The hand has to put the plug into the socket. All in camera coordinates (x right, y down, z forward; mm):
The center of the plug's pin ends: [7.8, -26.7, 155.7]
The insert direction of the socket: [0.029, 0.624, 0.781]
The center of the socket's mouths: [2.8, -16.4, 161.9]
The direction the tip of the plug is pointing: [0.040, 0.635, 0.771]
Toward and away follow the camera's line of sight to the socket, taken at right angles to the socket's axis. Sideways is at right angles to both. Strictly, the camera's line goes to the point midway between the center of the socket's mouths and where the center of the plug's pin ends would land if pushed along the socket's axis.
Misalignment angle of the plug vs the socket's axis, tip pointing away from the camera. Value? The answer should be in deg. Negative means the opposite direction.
-0.9
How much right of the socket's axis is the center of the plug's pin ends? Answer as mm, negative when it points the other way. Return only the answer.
5.2
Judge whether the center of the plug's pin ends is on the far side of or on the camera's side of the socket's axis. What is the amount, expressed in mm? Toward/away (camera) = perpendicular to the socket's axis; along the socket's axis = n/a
Far side, 4.3 mm
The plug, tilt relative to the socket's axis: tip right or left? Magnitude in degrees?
Right, 0.7°
